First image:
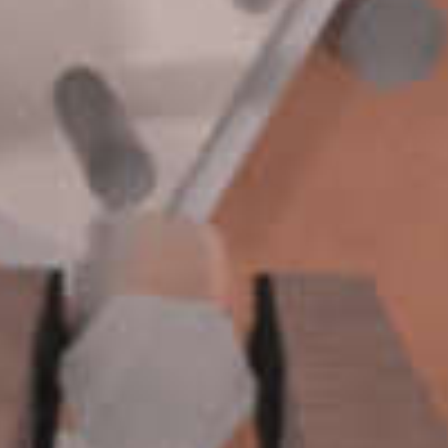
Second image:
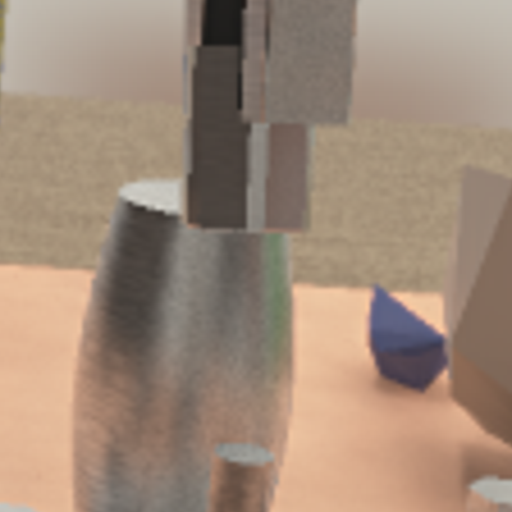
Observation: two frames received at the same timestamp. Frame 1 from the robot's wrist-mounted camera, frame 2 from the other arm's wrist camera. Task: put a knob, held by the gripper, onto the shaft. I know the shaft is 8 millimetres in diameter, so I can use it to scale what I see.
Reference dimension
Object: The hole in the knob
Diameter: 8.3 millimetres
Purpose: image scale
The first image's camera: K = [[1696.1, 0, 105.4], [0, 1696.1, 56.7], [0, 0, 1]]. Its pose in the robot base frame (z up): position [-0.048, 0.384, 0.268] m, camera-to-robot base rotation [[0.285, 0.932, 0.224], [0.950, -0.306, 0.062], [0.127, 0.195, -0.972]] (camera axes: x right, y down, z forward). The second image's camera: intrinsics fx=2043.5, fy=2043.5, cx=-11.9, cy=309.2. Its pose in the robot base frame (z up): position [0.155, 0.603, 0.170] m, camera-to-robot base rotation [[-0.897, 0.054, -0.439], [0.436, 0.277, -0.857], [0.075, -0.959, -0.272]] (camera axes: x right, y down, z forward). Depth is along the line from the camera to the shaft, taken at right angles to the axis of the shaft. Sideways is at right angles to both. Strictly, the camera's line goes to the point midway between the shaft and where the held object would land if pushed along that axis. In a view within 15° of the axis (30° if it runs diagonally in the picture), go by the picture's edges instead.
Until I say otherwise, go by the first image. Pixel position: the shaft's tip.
[121, 175]

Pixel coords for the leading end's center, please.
[158, 289]

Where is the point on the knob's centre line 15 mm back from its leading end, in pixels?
[158, 348]

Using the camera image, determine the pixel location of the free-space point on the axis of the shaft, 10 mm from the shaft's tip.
[134, 199]

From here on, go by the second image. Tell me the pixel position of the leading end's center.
[244, 227]

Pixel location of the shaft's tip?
[243, 453]

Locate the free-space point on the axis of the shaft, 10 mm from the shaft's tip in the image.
[252, 380]

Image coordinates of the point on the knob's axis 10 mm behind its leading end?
[247, 148]

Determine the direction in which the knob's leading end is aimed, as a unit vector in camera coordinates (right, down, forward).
[-0.03, 0.99, 0.12]

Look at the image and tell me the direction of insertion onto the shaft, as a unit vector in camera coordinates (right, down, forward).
[-0.08, 0.96, 0.27]

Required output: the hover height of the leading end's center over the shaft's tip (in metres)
0.0302

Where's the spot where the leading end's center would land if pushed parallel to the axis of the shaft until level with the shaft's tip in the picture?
[219, 451]

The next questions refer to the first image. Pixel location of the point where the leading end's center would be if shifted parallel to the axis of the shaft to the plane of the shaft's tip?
[116, 202]

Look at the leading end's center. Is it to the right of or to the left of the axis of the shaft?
Left

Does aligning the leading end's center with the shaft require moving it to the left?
No

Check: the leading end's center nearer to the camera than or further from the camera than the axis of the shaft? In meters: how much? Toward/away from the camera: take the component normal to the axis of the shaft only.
0.0027 m further

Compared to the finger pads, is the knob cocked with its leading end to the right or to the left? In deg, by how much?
0.0 deg

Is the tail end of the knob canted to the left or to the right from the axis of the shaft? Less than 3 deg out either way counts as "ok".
Left

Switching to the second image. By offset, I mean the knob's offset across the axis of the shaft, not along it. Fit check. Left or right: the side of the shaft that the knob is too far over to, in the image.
Left
